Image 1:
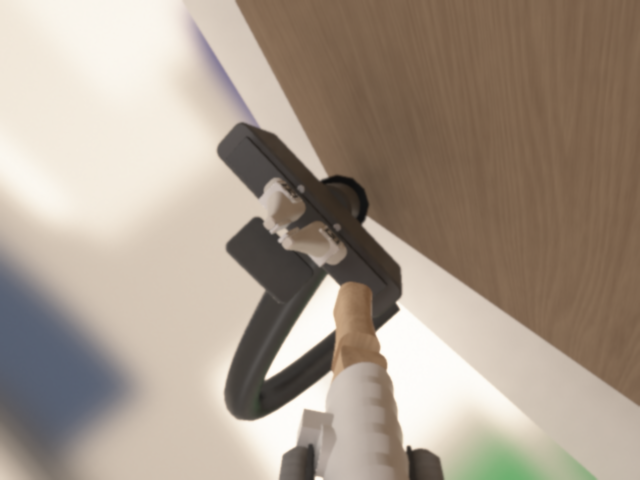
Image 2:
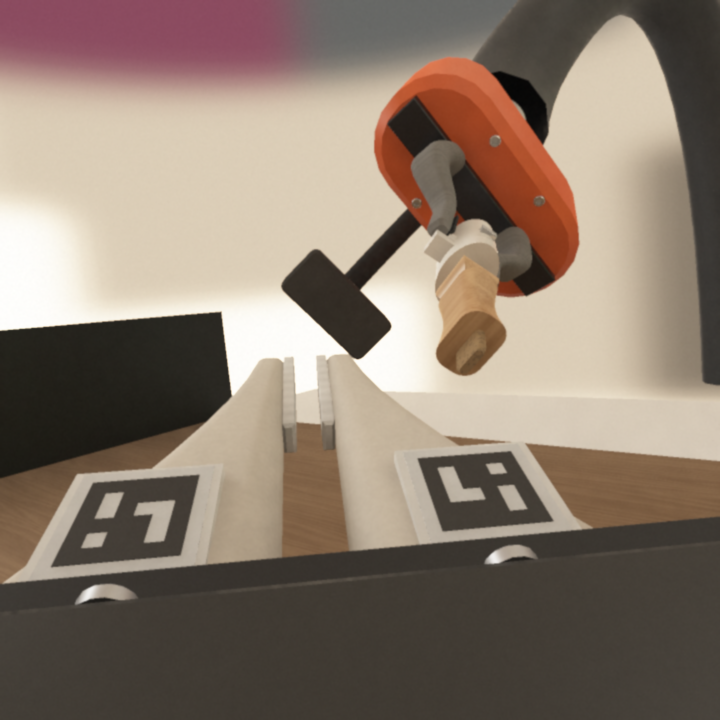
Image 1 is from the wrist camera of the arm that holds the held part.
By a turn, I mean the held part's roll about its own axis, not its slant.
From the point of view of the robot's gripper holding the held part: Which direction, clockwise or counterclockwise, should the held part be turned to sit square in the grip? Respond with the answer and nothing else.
counterclockwise
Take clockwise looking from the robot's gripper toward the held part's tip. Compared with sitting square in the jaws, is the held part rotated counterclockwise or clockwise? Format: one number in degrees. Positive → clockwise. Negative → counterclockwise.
16
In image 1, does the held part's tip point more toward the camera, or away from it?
away
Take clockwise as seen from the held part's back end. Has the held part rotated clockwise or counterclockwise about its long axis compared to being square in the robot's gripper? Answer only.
clockwise
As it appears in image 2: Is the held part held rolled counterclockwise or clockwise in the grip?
counterclockwise
